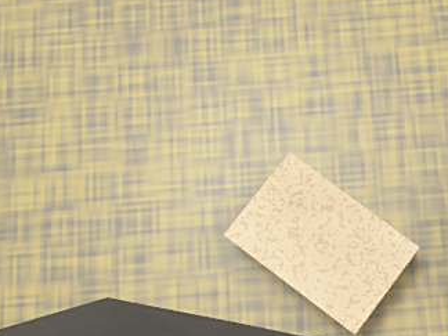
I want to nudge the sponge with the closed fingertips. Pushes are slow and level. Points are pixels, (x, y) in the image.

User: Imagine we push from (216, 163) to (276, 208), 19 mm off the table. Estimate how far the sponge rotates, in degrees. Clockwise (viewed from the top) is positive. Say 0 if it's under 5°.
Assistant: 0

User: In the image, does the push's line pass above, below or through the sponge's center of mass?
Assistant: Through it

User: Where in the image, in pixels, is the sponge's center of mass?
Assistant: (323, 244)

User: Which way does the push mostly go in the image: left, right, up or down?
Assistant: right
